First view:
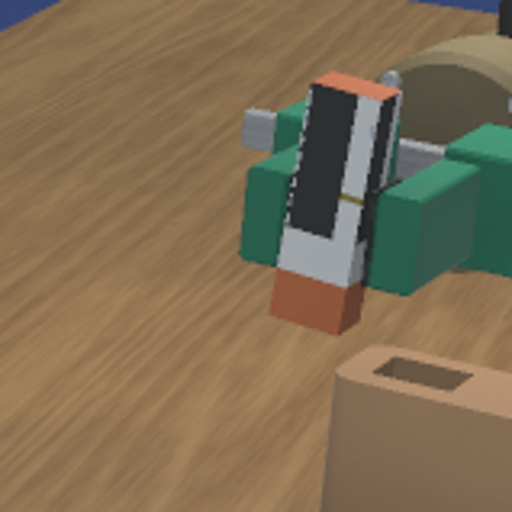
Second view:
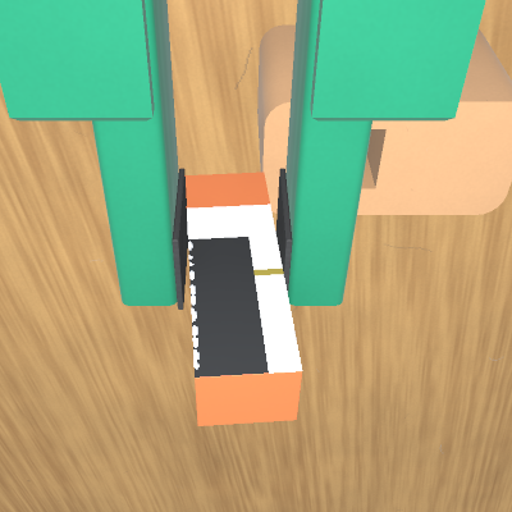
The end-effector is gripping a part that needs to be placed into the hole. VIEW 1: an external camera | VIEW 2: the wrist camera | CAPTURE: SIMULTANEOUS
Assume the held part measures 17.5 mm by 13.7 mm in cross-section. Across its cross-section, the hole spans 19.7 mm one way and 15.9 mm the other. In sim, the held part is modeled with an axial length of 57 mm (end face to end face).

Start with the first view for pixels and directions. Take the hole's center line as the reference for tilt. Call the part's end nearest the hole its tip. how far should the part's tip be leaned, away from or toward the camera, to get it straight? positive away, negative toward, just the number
-2°

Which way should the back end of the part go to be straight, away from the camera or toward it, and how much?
Away from the camera, 2 degrees.

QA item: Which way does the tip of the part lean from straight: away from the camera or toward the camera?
The tip leans 2° away from the camera.

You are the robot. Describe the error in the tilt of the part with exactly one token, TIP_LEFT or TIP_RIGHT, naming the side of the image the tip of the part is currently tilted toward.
TIP_LEFT

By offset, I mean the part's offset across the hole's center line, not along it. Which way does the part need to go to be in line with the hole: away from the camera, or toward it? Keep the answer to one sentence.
It needs to go toward the camera.

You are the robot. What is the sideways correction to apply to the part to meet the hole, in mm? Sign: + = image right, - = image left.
+26 mm

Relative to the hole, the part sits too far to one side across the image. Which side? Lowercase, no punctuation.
left

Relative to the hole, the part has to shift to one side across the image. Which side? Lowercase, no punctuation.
right
